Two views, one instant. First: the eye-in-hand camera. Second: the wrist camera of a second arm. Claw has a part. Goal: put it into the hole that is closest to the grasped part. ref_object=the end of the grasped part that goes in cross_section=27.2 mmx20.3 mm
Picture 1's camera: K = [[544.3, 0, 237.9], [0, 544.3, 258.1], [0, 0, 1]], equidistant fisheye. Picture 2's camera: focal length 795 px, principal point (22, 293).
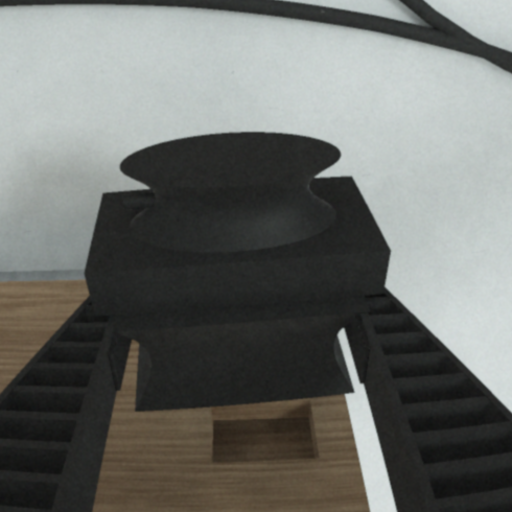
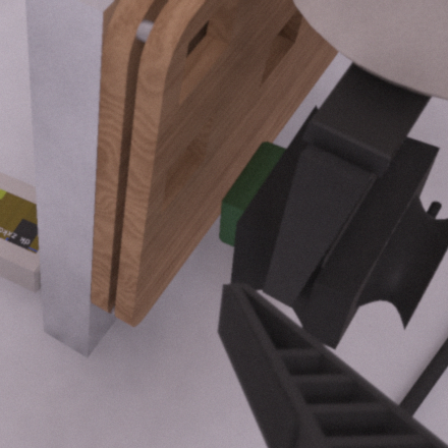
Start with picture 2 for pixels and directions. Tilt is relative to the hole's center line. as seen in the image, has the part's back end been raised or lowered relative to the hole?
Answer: it's been raised.
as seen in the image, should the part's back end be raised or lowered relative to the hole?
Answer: it should be lowered.
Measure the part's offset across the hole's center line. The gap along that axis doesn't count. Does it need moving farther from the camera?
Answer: No.
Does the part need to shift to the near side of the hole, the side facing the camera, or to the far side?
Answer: near
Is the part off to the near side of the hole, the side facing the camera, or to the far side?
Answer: far
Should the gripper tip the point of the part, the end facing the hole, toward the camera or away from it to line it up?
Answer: Toward the camera
